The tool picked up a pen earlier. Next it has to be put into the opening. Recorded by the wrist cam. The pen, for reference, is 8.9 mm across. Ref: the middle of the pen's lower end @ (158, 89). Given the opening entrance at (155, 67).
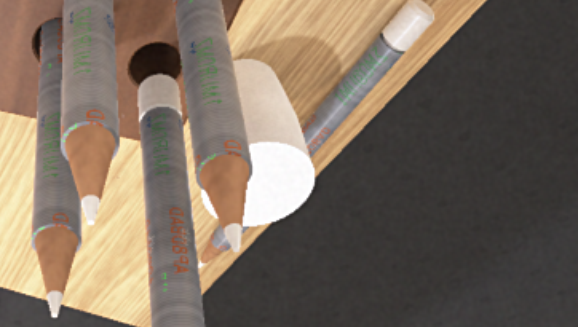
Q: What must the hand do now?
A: It's lined up and straight, so guide it straight in.
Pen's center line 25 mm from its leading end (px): (164, 168)
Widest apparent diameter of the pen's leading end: 32 px
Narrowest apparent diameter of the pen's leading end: 27 px
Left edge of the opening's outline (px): (129, 71)
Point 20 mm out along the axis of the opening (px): (161, 126)
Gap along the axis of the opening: 8 mm
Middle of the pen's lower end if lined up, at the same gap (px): (158, 91)
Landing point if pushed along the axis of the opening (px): (156, 66)
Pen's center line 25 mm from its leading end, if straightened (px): (165, 168)
